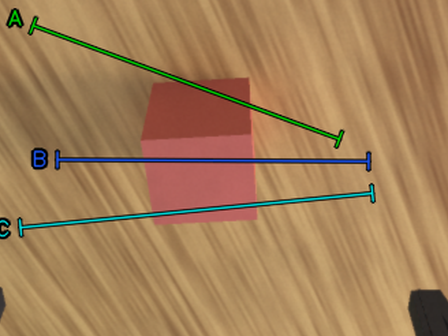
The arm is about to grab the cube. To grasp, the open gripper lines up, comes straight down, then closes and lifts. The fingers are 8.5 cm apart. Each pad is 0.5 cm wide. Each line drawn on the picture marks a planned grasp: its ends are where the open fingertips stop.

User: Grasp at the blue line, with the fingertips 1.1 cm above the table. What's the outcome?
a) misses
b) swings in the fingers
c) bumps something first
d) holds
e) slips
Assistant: d
